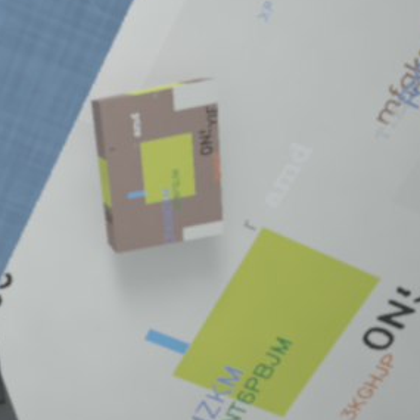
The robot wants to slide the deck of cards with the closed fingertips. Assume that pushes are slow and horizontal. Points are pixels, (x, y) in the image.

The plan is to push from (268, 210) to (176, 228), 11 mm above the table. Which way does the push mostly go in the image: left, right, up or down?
left

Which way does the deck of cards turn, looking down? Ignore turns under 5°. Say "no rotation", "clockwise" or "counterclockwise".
clockwise
